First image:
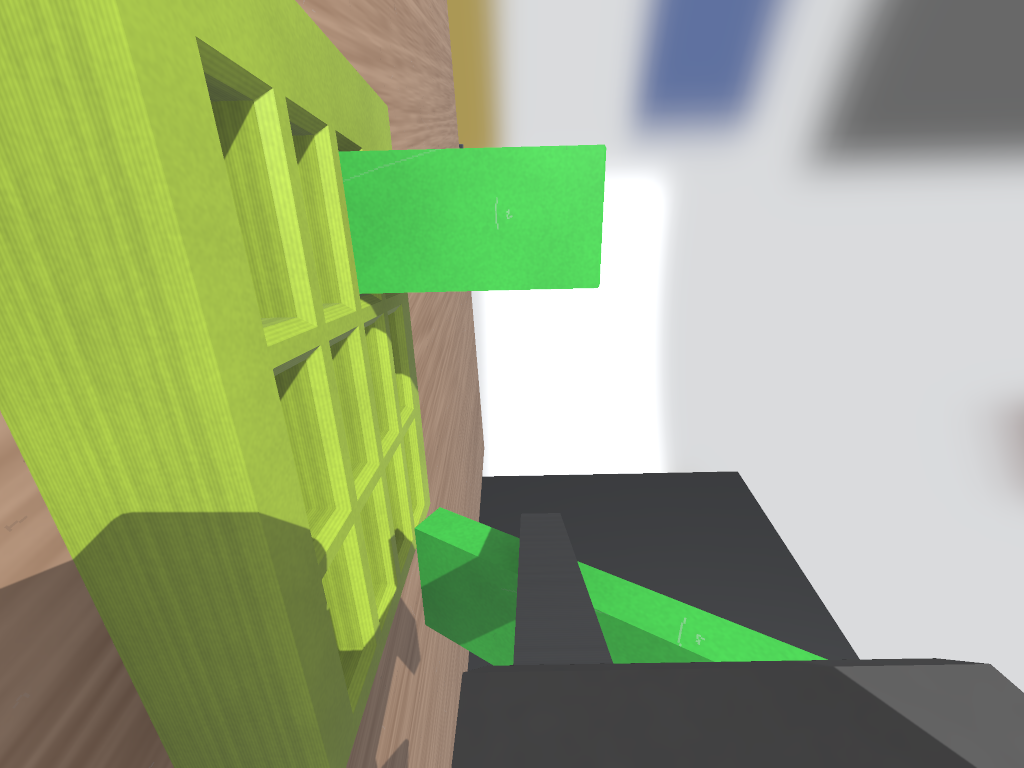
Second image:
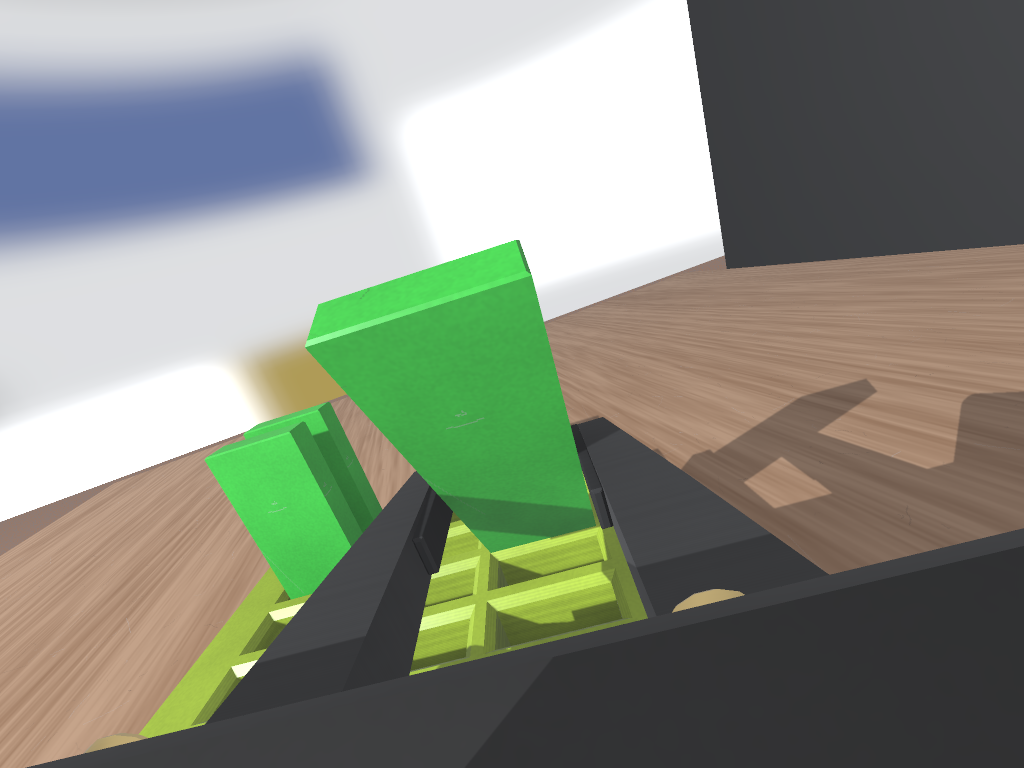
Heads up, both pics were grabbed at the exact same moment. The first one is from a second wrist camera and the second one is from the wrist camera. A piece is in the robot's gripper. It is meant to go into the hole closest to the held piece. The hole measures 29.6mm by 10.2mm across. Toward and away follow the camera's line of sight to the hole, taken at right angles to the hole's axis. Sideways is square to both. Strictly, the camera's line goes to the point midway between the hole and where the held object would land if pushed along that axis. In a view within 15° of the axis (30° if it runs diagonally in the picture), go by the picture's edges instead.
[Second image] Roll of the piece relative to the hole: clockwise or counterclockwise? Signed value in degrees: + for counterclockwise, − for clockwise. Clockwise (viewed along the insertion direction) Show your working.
Across its leading end, its midline runs from (491, 537) to (589, 511)
Matched to the hole, that would run from (491, 537) to (589, 511)
So it's rolled about 0°
Final answer: 0
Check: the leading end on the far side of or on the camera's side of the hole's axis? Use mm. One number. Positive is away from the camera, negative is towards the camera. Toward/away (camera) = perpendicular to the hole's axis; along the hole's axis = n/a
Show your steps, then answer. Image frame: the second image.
The second image: leading end at (540, 524), hole at (546, 555)
The first image: leading end at (430, 565), hole at (381, 553)
Let g be the gap along the axis, d the offset away from the second image's camera, and s the offset to the right in the second image
s ≈ 1.1 mm
In the second image it looks 7.5 mm out along the axis: 0.76 g + 0.65 d = 7.5
In the first image it looks 2.9 mm across the axis (down is positive): -0.77 d + 0.63 s = 2.9
Solving: g = 12.3 mm, d = -2.9 mm
Final answer: -2.9
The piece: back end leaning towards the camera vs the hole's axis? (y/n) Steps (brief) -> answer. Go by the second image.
If it were straight, the piece would be seen about 54° from end-on
It's seen about 24° from end-on
Its back end leans 54 - 24 = 30° towards the camera, so its leading end points away from the camera
Final answer: yes
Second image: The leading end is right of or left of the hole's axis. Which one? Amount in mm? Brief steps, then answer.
Leading end at (540, 524), hole at (546, 555)
Gap along the axis ≈ 12.3 mm
Pushed straight in, it lands at (552, 561)
Its miss has a component of 4.2 px right
Scale that way ≈ 3.67 px/mm
Offset = 4.2 / 3.67 = 1.1 mm
Final answer: 1.1 mm right
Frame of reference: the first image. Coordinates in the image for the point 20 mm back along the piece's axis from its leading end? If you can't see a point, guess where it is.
(503, 601)
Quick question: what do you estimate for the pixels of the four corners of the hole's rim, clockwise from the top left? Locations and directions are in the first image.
(379, 487), (394, 584), (382, 618), (364, 515)
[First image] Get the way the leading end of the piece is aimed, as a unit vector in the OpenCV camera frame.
[-0.86, -0.15, 0.48]
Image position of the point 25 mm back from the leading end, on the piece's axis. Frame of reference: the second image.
(516, 480)
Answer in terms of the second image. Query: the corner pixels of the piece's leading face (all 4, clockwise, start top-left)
(489, 523), (585, 498), (594, 525), (492, 551)
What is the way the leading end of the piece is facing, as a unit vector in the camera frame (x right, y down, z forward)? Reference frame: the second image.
[0.25, 0.64, 0.73]
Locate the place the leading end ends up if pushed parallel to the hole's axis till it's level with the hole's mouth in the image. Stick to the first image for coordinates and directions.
(378, 566)
